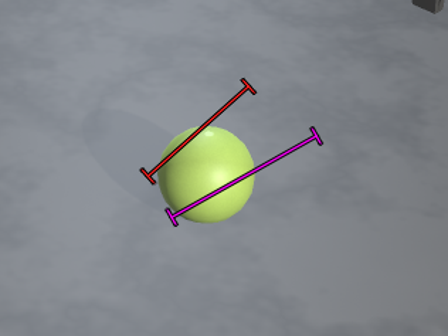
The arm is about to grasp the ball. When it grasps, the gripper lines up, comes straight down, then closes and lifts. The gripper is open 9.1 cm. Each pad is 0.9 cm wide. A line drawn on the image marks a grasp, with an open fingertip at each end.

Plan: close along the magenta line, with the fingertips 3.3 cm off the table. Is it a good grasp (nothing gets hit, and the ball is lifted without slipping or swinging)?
No.
